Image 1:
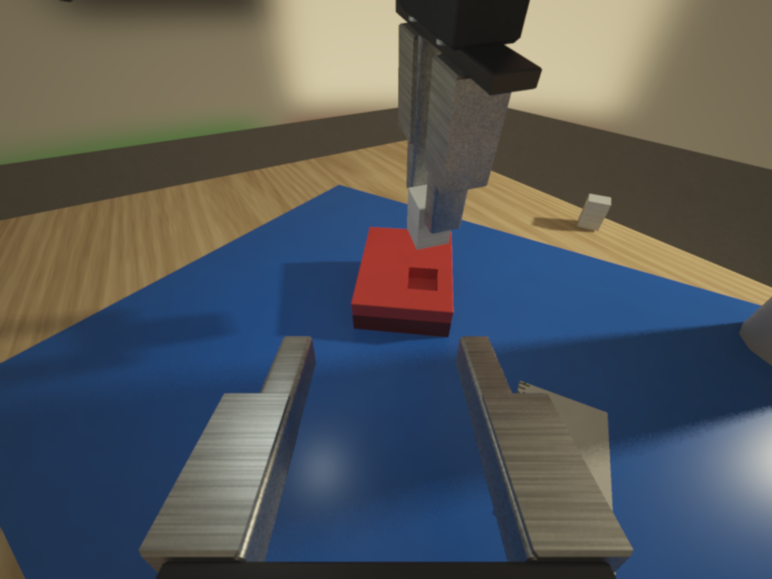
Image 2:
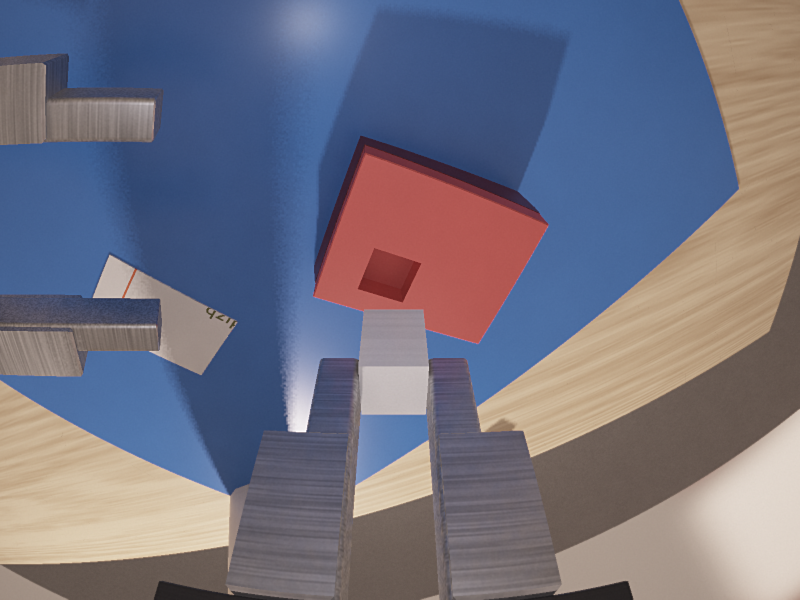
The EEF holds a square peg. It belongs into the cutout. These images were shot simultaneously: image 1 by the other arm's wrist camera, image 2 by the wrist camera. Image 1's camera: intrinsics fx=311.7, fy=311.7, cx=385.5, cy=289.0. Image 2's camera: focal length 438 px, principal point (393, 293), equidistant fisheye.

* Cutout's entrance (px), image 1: (422, 278)
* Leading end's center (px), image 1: (427, 235)
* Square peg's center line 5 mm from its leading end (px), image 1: (427, 229)
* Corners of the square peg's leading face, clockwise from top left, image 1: (406, 227), (437, 222), (448, 243), (416, 249)
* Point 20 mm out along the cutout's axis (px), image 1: (424, 260)
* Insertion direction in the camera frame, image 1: [0.02, 0.65, 0.76]
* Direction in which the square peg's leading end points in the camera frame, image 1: [0.03, 0.61, 0.79]
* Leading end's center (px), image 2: (393, 333)
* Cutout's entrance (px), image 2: (389, 276)
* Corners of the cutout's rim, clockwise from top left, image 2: (374, 248), (421, 263), (402, 302), (357, 289)
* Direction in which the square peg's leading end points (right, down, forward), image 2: [0.00, -0.52, 0.85]
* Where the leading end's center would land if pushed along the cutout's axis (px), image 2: (388, 276)
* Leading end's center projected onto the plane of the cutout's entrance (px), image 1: (422, 278)
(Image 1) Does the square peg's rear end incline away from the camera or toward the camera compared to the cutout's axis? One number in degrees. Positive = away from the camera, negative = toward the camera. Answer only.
-3
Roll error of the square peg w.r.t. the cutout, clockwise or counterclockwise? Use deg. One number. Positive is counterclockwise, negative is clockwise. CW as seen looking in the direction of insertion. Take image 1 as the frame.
21
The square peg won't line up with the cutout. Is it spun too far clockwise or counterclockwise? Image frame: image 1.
It's spun 21° too far counterclockwise.
